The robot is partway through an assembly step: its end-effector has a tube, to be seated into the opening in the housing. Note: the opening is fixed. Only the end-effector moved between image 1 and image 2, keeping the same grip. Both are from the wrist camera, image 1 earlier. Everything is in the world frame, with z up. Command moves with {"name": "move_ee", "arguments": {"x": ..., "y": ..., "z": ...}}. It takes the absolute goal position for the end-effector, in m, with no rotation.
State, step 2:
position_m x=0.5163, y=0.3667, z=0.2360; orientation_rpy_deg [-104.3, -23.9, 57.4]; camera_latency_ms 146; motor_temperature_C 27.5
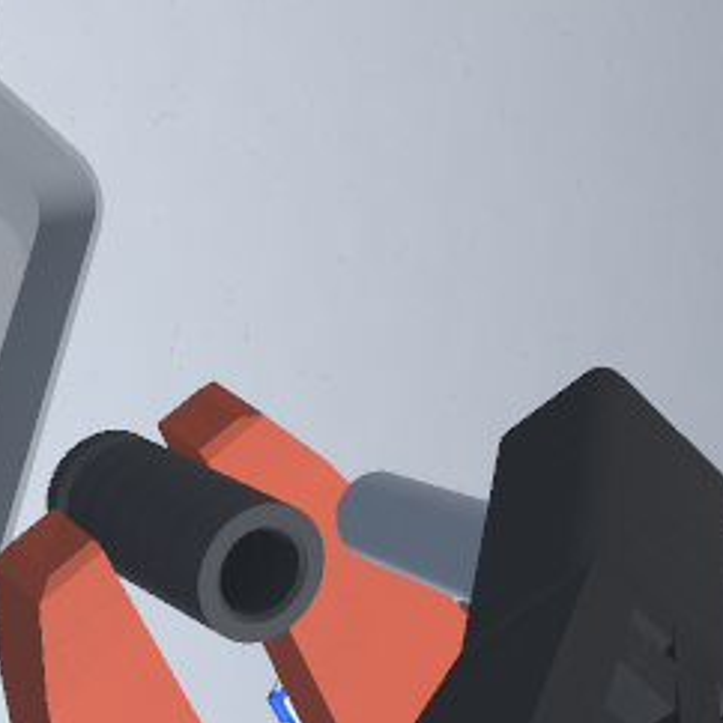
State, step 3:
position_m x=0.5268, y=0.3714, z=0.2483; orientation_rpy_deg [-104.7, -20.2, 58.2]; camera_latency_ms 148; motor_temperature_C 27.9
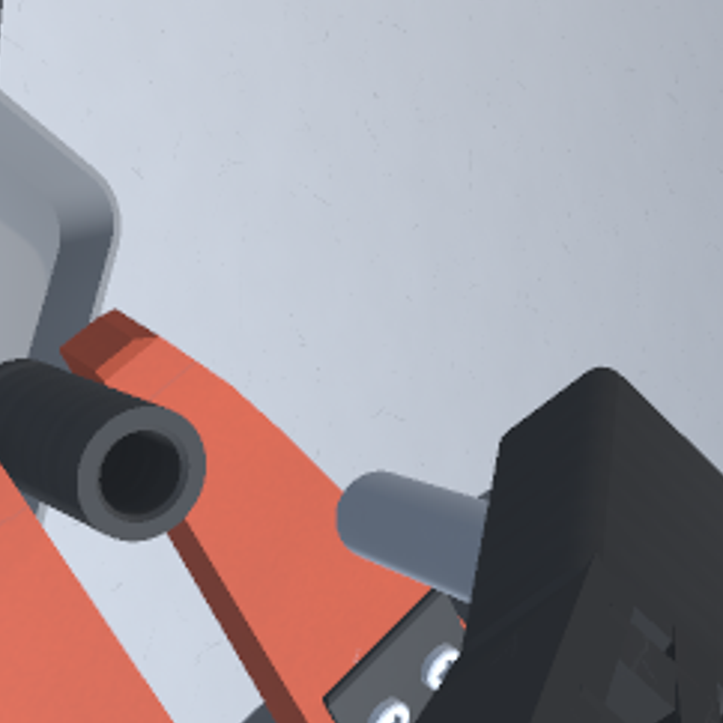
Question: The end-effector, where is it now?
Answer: x=0.5268, y=0.3714, z=0.2483

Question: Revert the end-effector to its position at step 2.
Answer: {"name": "move_ee", "arguments": {"x": 0.5163, "y": 0.3667, "z": 0.2360}}
